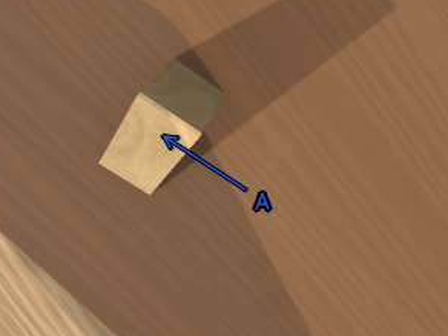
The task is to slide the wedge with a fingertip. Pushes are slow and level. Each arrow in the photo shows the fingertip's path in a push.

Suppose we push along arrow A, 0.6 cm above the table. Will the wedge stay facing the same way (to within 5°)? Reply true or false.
false
